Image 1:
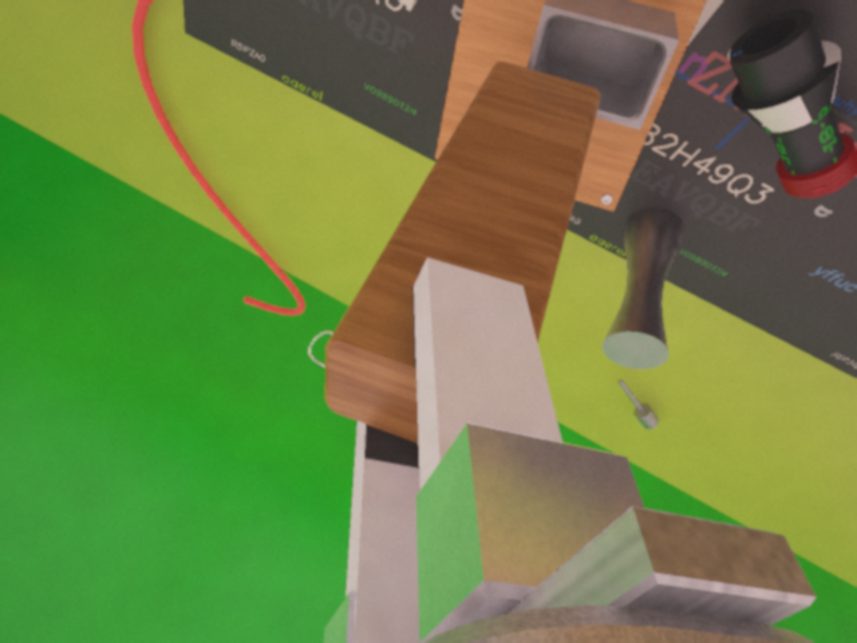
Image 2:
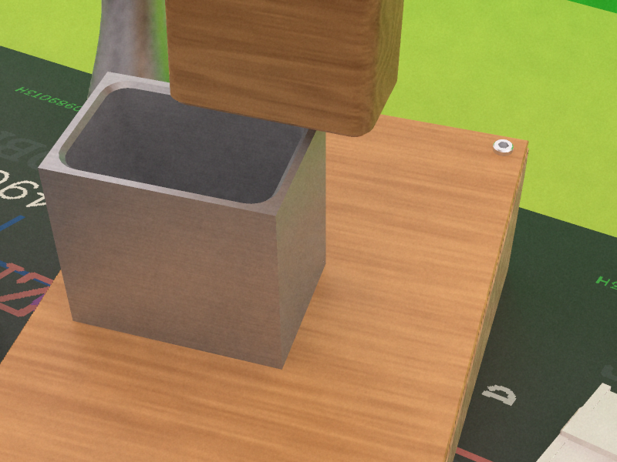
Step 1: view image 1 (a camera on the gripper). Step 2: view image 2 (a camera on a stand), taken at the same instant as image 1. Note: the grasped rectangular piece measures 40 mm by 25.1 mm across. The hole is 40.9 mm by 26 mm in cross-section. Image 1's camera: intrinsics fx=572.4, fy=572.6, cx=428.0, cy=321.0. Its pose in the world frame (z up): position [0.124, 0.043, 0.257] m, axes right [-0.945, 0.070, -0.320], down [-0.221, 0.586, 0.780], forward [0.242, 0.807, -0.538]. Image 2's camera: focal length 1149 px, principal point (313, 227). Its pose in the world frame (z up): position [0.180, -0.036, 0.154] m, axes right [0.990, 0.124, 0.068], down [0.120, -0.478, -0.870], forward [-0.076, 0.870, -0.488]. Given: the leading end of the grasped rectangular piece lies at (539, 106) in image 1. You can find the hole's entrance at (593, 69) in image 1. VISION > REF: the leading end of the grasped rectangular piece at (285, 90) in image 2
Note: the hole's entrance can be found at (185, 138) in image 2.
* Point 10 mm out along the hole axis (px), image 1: (591, 78)
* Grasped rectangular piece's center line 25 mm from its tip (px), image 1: (525, 138)
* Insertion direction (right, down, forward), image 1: [0.29, -0.61, 0.74]
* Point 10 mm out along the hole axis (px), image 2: (180, 96)
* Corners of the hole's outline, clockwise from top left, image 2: (113, 80), (309, 116), (266, 203), (56, 161)
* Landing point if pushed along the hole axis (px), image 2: (285, 101)
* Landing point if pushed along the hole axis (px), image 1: (540, 103)
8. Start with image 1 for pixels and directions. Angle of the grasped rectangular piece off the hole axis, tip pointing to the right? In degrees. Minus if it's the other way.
0
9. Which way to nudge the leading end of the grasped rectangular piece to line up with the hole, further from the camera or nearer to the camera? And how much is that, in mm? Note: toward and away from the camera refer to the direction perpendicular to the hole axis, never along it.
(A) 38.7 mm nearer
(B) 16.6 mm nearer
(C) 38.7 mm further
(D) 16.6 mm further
B
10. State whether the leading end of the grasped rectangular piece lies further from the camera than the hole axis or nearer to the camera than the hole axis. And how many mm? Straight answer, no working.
Further, 16.6 mm
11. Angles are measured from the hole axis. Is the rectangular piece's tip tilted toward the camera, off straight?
Yes.
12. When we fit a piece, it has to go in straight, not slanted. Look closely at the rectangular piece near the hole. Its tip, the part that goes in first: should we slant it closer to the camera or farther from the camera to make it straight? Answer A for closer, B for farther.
B
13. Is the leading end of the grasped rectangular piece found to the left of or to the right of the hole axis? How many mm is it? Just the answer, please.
Left, 14.1 mm
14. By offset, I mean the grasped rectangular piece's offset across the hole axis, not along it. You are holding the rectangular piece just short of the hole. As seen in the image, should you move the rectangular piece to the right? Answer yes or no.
Yes
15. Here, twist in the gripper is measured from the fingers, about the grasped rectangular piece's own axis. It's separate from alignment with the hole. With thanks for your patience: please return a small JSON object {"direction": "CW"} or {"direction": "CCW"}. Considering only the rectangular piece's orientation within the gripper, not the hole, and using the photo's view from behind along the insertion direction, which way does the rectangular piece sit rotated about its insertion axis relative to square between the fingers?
{"direction": "CCW"}
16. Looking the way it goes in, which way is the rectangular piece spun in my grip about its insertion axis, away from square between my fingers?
Counterclockwise
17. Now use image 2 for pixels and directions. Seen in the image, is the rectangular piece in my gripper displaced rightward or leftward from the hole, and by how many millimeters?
Rightward, 19.6 mm
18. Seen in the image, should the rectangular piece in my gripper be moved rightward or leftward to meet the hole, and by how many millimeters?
Leftward, 19.6 mm
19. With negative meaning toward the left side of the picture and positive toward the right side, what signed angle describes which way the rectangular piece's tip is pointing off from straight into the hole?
-3°
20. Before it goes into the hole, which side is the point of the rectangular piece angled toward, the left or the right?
It's angled toward the left.
